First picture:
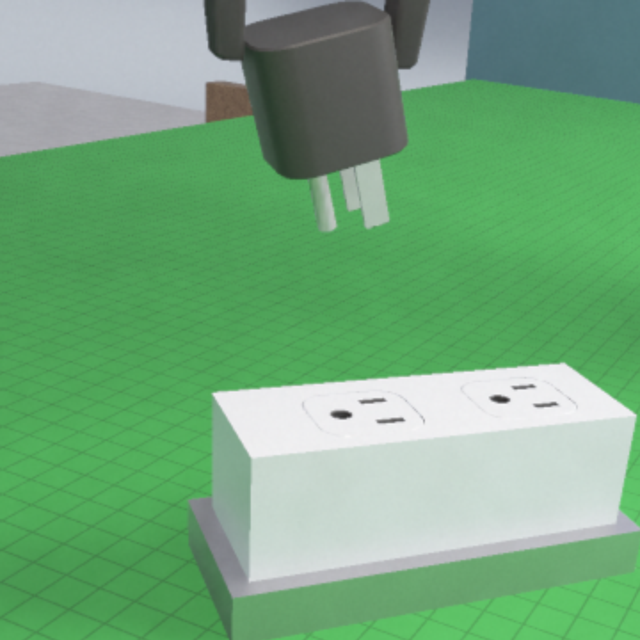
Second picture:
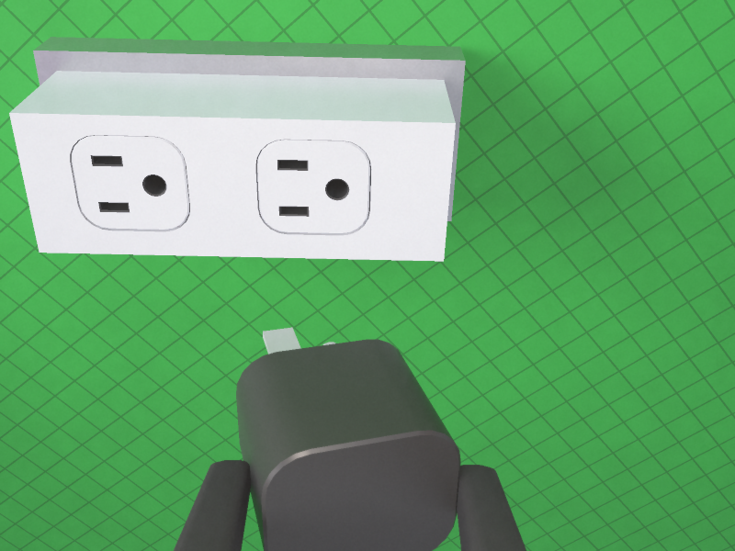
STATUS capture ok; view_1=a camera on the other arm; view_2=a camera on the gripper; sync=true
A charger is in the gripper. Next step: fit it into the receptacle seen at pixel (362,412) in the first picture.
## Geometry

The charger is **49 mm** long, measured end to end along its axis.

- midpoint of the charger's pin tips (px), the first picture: (349, 222)
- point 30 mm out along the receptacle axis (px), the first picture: (370, 300)
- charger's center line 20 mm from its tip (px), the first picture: (334, 146)
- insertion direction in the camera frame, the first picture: [-0.09, 0.90, 0.42]
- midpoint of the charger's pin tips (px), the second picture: (302, 354)
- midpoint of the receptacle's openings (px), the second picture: (313, 189)
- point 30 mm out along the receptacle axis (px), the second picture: (305, 247)
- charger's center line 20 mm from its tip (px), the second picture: (323, 407)
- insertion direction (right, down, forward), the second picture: [0.00, -0.51, 0.86]
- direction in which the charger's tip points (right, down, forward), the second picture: [-0.27, -0.42, 0.86]
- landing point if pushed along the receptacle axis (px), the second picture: (314, 251)
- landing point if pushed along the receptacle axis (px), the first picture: (339, 385)
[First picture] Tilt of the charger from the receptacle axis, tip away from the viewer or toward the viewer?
away
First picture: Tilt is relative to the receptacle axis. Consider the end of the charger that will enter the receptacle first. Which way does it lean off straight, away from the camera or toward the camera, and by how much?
Away from the camera, 11°
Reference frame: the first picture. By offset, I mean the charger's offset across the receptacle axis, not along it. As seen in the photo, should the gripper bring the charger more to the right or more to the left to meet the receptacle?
It should bring it more to the right.
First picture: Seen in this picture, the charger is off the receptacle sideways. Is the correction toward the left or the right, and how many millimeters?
Toward the right, 6.5 mm
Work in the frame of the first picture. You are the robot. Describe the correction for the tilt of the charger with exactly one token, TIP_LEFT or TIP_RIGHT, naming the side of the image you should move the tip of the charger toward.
TIP_LEFT
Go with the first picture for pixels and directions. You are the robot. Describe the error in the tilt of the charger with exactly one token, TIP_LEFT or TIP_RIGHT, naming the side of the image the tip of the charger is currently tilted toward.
TIP_RIGHT
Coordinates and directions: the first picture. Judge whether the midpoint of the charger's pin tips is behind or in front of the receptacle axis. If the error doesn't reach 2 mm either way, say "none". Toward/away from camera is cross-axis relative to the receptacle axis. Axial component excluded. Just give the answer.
behind
